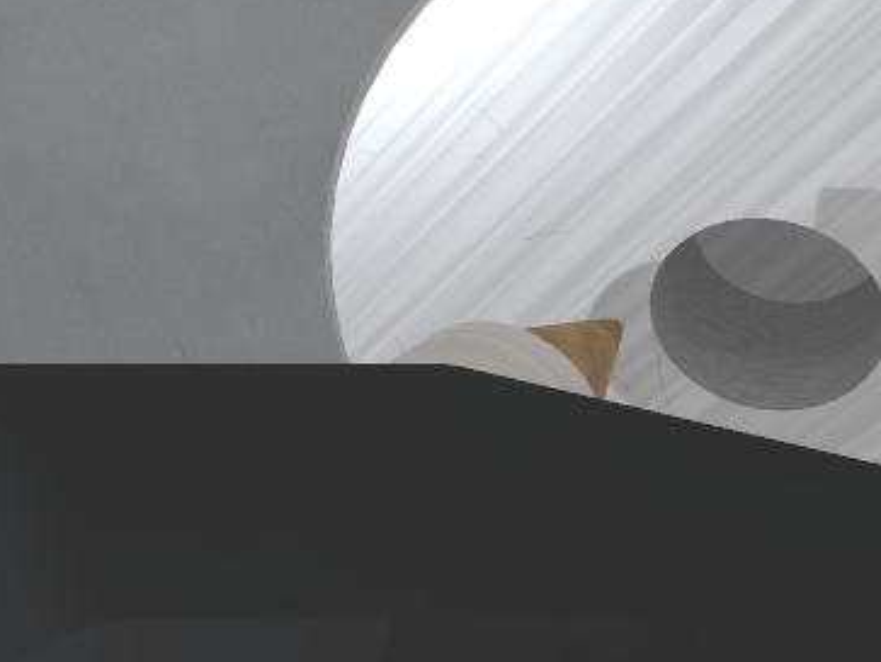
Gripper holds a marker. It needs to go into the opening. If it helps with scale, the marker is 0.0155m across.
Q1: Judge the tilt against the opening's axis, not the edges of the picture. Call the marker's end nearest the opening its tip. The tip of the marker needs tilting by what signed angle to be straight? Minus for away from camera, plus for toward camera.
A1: -3°

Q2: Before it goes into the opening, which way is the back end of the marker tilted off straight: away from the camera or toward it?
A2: The back end is tilted 3° away from the camera.

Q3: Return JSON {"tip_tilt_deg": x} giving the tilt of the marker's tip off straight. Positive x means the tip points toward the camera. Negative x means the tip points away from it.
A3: {"tip_tilt_deg": 3}

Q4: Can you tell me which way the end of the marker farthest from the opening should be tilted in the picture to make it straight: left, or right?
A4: Right

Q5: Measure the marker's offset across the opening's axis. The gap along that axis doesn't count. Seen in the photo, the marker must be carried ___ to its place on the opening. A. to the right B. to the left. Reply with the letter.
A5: A

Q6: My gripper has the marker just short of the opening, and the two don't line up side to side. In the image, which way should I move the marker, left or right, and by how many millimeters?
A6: Right, 10 mm

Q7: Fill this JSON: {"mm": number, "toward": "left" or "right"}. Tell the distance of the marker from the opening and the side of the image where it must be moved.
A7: {"mm": 10, "toward": "right"}

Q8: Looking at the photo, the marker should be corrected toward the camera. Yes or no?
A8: Yes
